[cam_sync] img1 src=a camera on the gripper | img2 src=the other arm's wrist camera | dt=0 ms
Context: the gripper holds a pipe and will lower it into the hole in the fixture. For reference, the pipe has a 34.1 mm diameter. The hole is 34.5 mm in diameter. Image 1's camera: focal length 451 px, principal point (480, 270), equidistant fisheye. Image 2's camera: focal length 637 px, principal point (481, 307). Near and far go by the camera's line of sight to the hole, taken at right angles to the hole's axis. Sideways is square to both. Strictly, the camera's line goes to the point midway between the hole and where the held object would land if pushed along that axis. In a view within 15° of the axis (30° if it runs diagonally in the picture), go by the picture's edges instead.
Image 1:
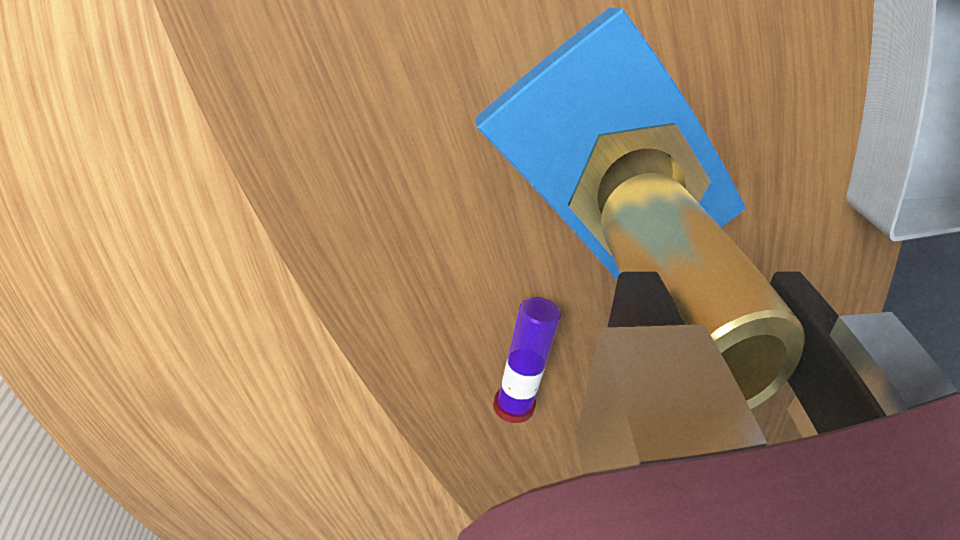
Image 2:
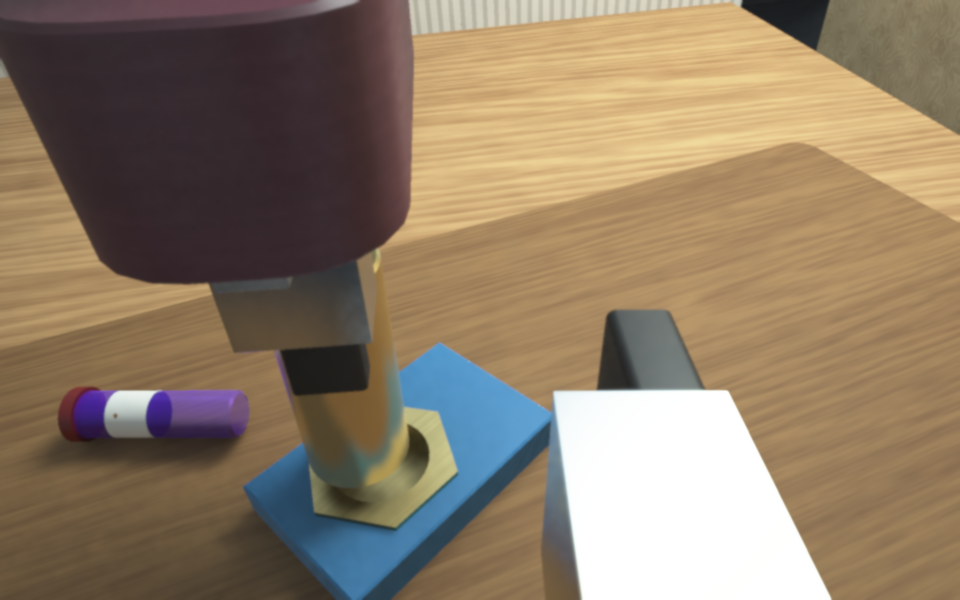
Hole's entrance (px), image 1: (642, 193)
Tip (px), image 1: (647, 218)
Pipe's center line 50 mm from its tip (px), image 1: (703, 303)
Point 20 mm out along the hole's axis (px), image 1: (662, 219)
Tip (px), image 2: (359, 445)
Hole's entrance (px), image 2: (380, 458)
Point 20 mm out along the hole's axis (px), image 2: (370, 421)
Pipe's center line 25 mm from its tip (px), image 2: (347, 394)
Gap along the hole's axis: 7.8 mm
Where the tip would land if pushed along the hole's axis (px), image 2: (363, 460)
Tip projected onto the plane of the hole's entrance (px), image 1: (640, 207)
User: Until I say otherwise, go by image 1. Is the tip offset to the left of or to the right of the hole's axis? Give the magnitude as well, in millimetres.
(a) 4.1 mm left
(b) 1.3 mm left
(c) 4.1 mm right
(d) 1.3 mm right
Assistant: a
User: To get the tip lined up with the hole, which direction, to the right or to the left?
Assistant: Right
